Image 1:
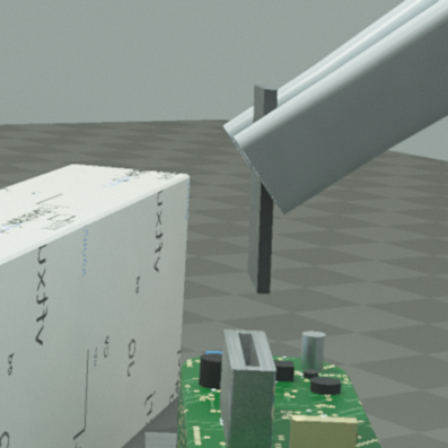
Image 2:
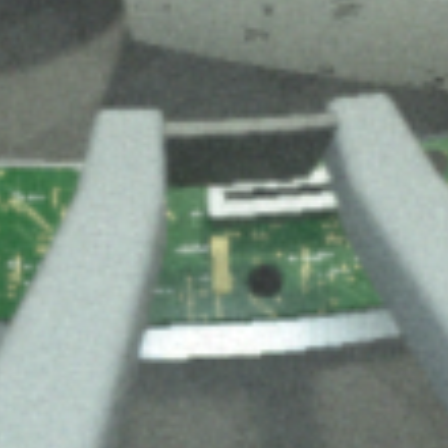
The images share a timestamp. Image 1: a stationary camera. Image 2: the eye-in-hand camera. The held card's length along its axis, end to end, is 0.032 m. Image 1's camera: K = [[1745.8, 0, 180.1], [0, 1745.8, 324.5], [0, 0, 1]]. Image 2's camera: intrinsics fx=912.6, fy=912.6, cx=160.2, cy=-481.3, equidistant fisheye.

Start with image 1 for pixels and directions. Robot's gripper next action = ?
Swing the held card's upper end 3° toward the camera, pivoting on its bottom. Shift the held card 0.9 mm left and 9.9 mm away from the camera. Then push it straight in.
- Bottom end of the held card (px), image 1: [258, 283]
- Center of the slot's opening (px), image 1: [248, 349]
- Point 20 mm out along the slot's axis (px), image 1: [256, 233]
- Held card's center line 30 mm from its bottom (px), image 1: [265, 98]
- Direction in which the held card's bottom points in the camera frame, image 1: [-0.03, 0.99, 0.16]
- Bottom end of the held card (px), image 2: [236, 180]
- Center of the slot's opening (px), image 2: [291, 191]
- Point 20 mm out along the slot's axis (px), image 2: [299, 166]
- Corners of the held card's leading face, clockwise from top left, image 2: [163, 177], [307, 169], [309, 181], [163, 189]
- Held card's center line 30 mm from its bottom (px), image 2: [251, 129]
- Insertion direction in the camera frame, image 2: [0.06, 0.82, 0.58]
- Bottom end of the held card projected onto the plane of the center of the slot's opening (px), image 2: [235, 196]
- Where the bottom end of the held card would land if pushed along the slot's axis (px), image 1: [253, 363]
